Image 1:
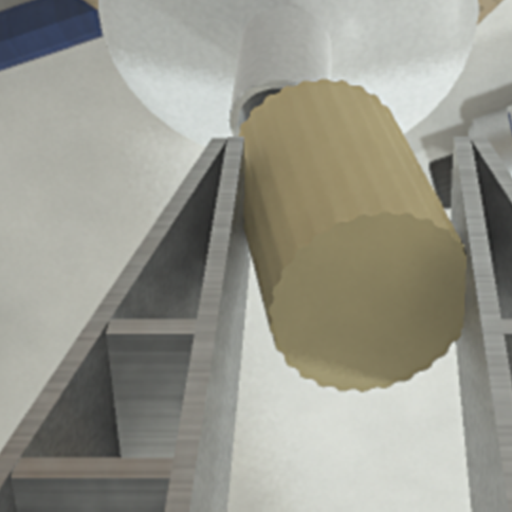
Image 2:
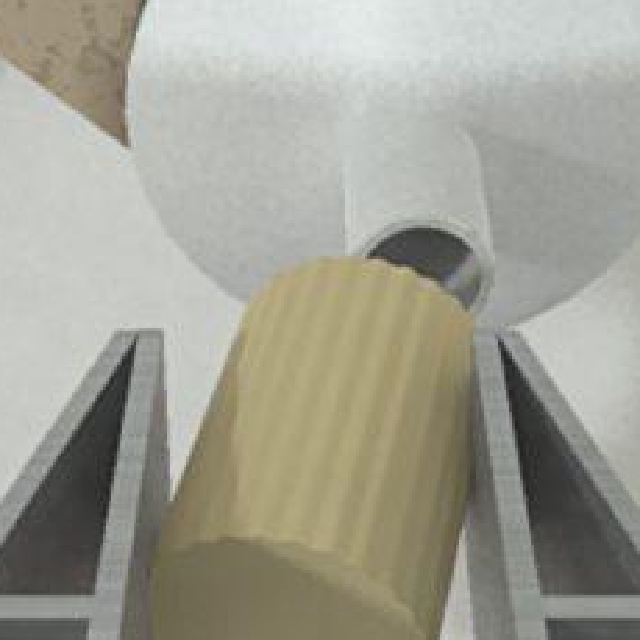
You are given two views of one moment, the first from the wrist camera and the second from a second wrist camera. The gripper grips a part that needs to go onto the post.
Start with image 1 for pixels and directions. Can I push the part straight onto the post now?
No. Tilt the part's rear end 12° to the left and 7° away from the viewer, pivoting on its leading end. Shift the part 4.3 mm to the left and 1.5 mm away from the viewer. Then push it straight on.
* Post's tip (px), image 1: x=279, y=122
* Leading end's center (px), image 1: x=316, y=157
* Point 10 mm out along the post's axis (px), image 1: x=274, y=178
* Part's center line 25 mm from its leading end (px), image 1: x=373, y=302
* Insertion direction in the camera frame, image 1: [0.00, -0.47, 0.88]
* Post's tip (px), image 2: x=421, y=278
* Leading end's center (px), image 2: x=364, y=356
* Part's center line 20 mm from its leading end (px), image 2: x=301, y=574
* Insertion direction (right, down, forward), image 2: [0.00, -0.47, 0.88]
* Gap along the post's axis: 8.0 mm
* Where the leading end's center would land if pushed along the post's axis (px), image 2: x=362, y=291
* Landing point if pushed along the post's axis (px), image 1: x=318, y=113
